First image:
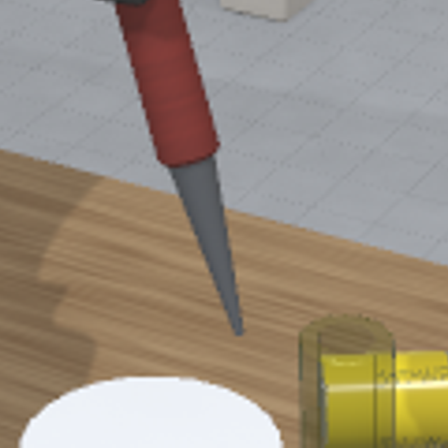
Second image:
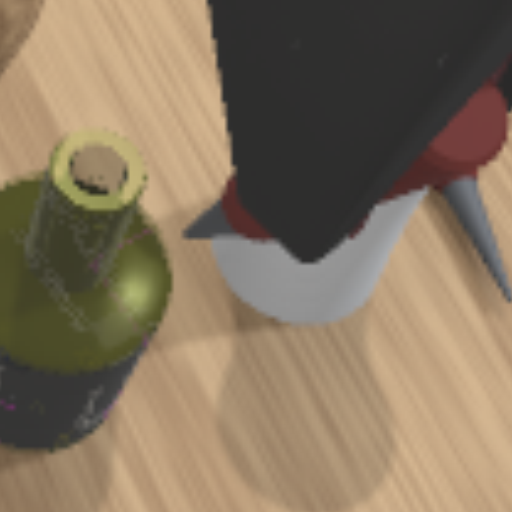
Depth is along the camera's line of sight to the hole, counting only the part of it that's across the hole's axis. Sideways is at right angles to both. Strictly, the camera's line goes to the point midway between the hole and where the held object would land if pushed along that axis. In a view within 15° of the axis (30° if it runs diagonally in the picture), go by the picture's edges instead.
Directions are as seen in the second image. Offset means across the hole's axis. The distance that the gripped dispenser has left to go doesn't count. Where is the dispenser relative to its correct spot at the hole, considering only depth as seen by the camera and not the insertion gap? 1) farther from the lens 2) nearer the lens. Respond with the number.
2
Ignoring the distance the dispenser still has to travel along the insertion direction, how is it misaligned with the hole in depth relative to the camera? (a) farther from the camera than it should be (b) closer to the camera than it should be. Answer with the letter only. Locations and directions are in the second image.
b
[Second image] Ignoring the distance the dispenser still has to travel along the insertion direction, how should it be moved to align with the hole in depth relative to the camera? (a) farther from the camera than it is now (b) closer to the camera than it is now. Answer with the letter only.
a
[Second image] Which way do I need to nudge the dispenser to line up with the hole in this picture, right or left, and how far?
Left, 18 mm
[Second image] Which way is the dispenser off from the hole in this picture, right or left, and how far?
Right, 18 mm
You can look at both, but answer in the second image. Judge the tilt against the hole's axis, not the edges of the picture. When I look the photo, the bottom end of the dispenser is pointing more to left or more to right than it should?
left
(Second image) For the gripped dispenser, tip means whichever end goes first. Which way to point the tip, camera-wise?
Toward the camera.
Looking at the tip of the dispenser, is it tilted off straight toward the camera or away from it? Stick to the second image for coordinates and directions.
Away
